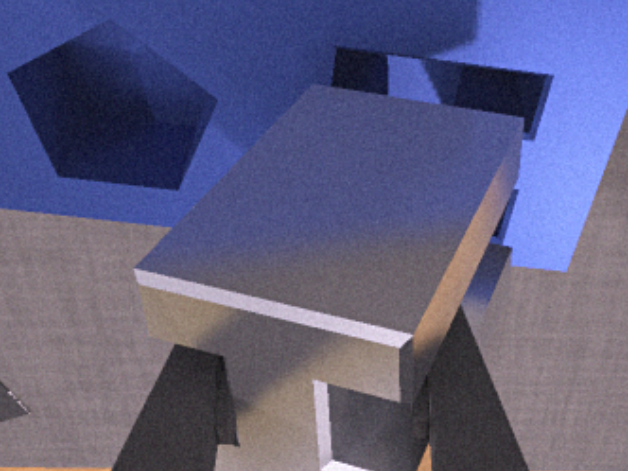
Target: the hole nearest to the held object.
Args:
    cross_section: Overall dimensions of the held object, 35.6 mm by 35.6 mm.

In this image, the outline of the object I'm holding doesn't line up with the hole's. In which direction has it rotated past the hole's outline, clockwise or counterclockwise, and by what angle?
Counterclockwise, 10°.
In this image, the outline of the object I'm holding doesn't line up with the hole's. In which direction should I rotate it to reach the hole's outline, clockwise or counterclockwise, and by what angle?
Clockwise, 10°.
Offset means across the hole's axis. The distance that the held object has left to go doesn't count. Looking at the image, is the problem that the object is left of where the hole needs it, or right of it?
It's left of it.
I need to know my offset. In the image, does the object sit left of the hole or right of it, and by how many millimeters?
Left of it, 2 mm
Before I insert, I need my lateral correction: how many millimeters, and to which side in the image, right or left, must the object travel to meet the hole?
2 mm, right
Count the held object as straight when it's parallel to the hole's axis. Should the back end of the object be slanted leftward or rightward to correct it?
It should be slanted rightward.
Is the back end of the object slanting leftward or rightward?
It slants leftward.
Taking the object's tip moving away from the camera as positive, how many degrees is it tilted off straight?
5°
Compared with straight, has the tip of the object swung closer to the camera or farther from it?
farther
